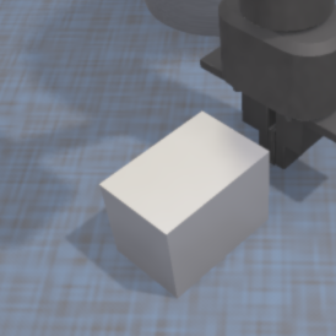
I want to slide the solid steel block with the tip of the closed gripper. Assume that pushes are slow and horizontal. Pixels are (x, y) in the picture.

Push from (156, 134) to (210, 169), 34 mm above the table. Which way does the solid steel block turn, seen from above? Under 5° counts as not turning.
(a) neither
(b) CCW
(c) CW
c
